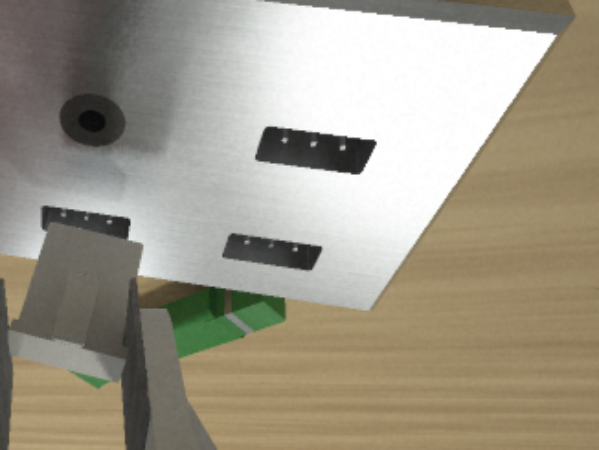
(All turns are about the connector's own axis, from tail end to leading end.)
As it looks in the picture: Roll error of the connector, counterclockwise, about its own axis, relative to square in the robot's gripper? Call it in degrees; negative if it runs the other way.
-6.0

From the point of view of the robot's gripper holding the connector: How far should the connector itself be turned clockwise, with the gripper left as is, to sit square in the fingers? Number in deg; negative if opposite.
-6.0

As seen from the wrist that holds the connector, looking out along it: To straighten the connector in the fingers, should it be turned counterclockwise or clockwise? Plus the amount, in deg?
Counterclockwise, 6.0 deg

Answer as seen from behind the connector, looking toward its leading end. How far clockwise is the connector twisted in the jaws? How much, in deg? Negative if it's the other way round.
6.0
